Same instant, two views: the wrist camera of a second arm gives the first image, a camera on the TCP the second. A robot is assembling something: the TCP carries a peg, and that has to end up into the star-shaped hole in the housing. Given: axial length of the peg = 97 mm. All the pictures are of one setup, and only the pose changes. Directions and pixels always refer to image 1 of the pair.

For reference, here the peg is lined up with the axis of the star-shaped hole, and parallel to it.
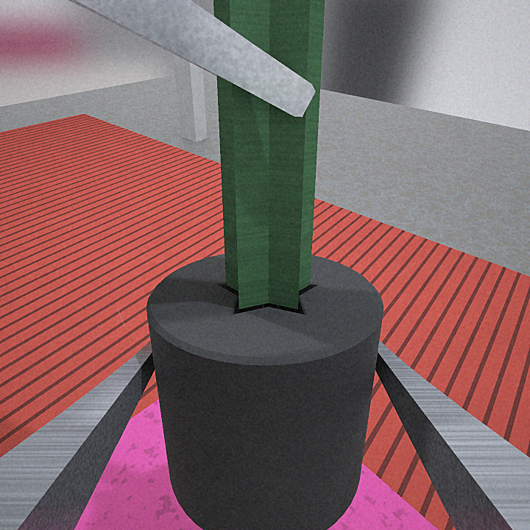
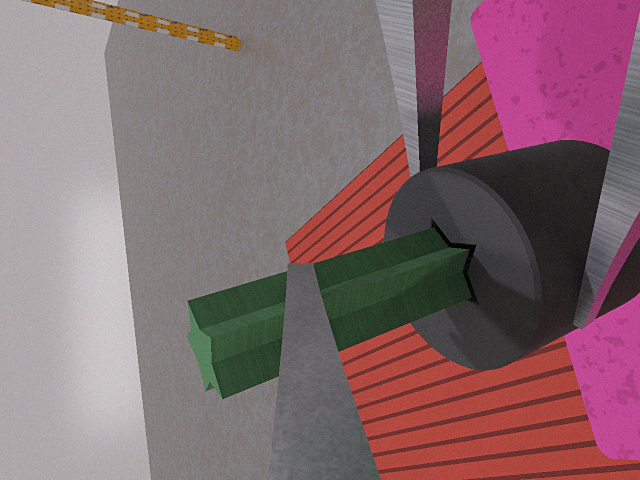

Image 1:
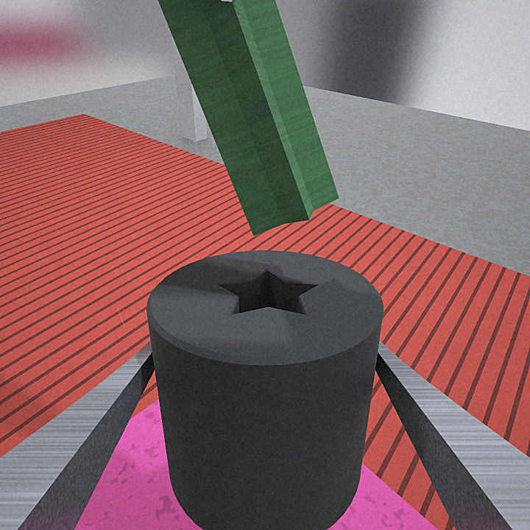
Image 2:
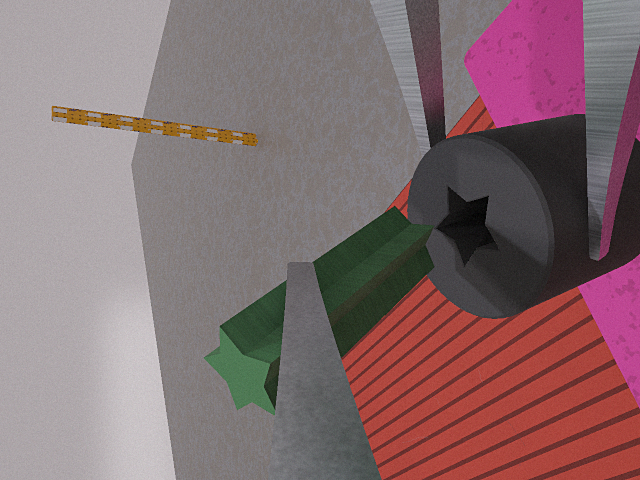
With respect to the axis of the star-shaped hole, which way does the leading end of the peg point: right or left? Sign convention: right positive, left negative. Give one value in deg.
21.3

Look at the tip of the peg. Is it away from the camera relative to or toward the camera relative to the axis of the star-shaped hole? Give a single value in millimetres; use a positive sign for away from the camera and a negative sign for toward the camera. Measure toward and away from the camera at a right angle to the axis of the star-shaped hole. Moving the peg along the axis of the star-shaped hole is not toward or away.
3

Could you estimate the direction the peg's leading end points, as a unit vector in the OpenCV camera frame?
[0.36, 0.89, 0.29]

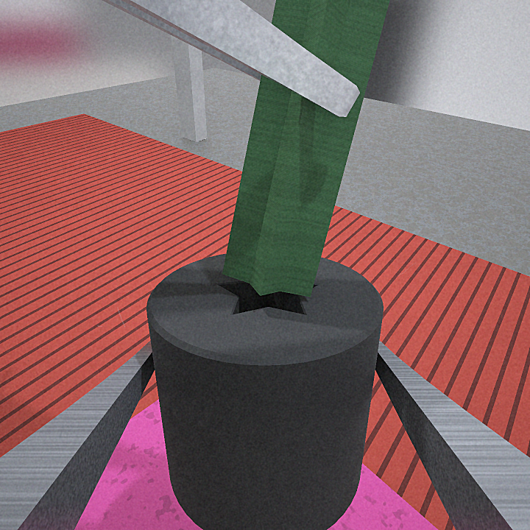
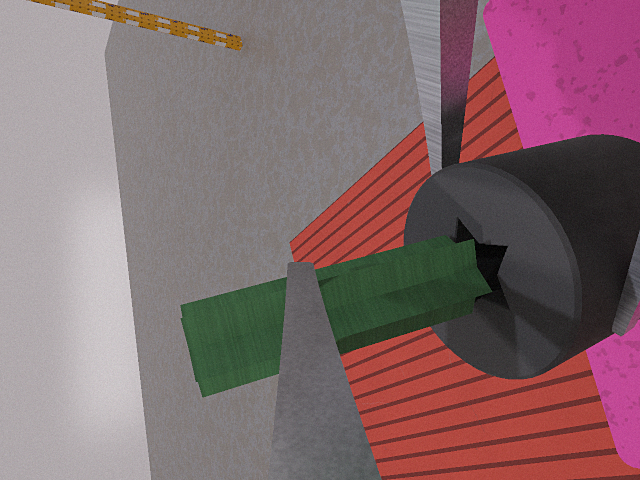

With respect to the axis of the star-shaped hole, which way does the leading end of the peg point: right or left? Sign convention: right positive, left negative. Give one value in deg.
-12.3

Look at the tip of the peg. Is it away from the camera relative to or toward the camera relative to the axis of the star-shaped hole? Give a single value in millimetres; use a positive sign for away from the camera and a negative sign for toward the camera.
0

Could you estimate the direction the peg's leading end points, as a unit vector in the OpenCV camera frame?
[-0.21, 0.94, 0.27]

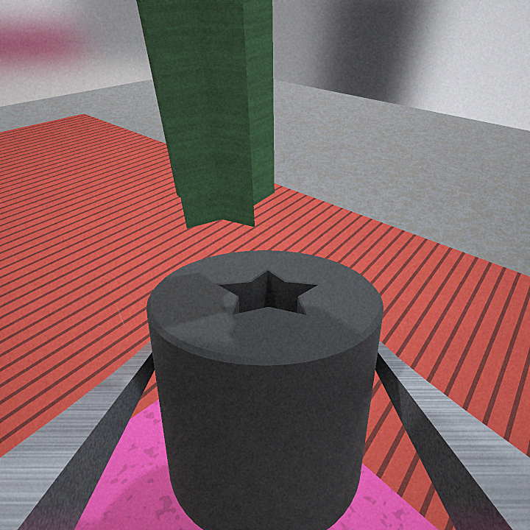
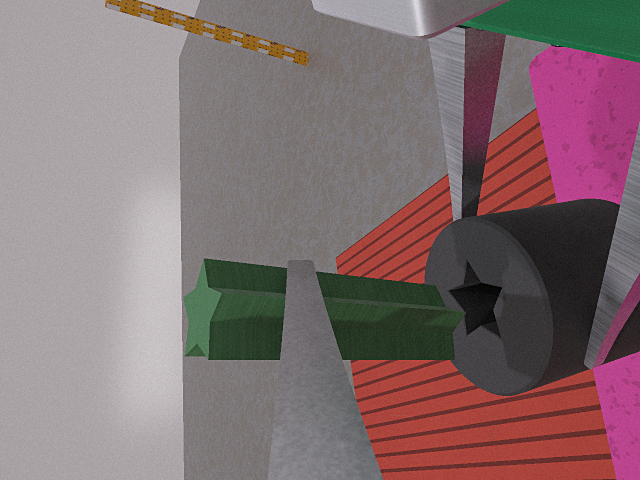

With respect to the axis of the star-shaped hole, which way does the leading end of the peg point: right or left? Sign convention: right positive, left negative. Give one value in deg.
2.4

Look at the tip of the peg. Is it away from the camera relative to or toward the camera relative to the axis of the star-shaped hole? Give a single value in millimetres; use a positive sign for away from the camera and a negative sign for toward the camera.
-5

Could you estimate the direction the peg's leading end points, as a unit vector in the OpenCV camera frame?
[0.03, 0.75, 0.67]
